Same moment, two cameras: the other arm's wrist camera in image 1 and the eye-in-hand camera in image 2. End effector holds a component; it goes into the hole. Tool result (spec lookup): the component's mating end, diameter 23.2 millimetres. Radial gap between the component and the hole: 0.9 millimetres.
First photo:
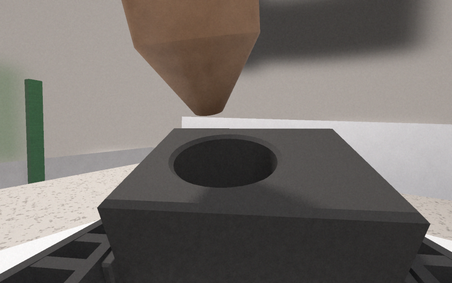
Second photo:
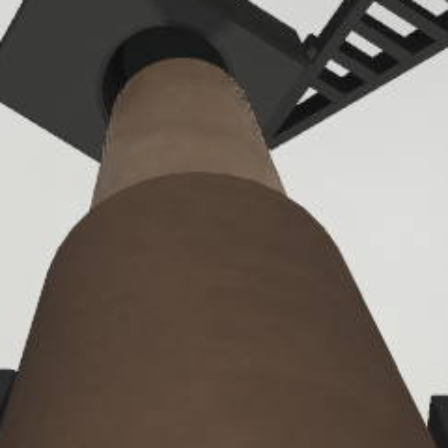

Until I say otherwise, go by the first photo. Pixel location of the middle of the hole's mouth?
[225, 154]
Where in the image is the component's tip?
[208, 111]
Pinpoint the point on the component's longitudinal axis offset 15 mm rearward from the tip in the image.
[197, 34]
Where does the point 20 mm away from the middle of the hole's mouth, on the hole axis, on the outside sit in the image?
[221, 67]
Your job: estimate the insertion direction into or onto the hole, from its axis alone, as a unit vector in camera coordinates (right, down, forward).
[0.04, 0.92, 0.39]
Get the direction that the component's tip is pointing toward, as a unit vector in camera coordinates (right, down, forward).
[0.11, 0.90, 0.42]
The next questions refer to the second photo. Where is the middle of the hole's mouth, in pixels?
[165, 91]
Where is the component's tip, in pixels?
[179, 107]
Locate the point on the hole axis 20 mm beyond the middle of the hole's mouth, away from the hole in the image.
[156, 118]
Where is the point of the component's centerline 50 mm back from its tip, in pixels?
[188, 210]
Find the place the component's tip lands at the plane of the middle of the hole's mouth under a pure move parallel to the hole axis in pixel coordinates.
[183, 93]
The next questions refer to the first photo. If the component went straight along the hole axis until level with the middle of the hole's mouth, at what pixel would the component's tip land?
[212, 157]
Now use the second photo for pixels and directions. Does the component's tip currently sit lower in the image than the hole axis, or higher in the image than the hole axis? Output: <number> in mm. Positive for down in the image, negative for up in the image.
0.2
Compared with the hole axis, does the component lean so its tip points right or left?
Left
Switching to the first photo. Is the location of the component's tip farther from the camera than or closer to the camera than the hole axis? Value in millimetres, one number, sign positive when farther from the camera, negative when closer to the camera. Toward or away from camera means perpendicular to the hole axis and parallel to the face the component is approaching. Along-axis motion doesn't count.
-1.1
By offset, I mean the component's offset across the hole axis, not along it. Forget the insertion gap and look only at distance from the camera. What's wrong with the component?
Too close to the camera.
